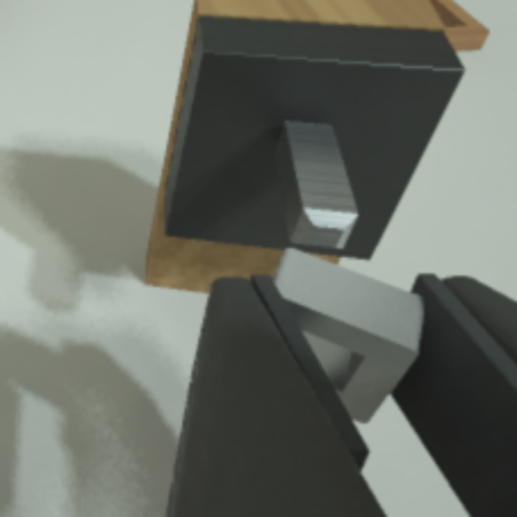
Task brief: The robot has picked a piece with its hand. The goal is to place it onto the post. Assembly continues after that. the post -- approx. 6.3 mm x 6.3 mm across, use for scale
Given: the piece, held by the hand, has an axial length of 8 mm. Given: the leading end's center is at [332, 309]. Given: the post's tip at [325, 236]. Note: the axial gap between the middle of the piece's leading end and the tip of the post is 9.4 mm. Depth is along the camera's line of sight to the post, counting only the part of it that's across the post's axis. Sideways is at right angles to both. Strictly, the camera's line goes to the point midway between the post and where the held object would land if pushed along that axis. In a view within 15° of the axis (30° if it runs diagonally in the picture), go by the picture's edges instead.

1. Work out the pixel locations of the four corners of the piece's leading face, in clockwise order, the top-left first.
[286, 244], [427, 296], [376, 371], [253, 320]

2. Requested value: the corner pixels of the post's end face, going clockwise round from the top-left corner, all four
[314, 225], [344, 229], [335, 248], [306, 244]

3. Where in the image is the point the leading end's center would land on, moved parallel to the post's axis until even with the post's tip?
[319, 250]

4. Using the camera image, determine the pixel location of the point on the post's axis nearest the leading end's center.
[339, 296]

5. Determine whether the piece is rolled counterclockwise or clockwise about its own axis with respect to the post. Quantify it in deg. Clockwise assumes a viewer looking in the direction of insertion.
Clockwise, 2.0 degrees

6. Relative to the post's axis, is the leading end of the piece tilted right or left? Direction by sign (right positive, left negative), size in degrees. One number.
17.6

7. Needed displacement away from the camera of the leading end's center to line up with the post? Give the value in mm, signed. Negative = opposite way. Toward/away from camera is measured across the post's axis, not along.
-2.3

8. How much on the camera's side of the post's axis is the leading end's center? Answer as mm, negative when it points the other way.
-2.3
